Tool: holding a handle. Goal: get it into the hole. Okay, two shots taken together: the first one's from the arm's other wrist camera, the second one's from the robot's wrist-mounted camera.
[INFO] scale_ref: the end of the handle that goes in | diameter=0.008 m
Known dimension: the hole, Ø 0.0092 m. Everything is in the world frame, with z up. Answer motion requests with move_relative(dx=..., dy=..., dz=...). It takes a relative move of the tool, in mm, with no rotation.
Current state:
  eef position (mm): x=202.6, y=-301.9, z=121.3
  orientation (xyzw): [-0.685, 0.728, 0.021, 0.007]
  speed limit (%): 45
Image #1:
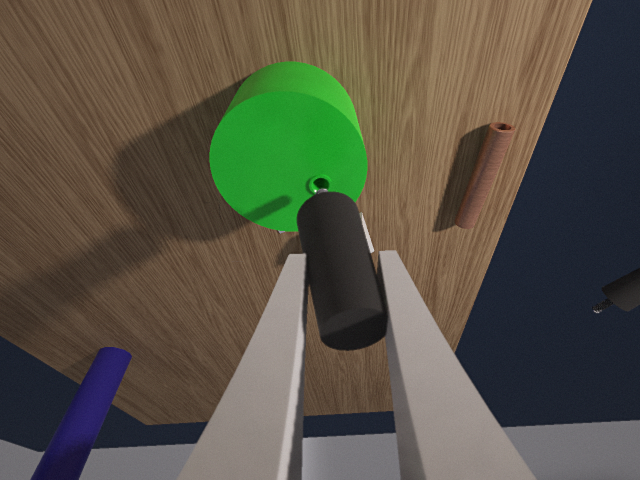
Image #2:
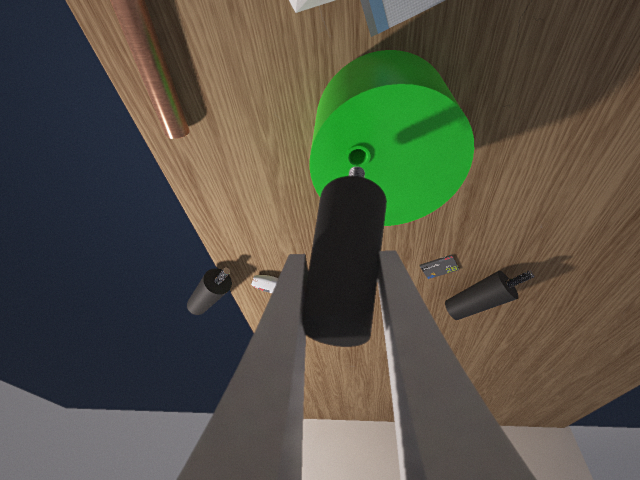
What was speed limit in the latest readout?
45%

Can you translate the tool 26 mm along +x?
move_relative(dx=26.0, dy=0.0, dz=0.0)

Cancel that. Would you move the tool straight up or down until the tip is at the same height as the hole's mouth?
move_relative(dx=0.0, dy=0.0, dz=-11.5)
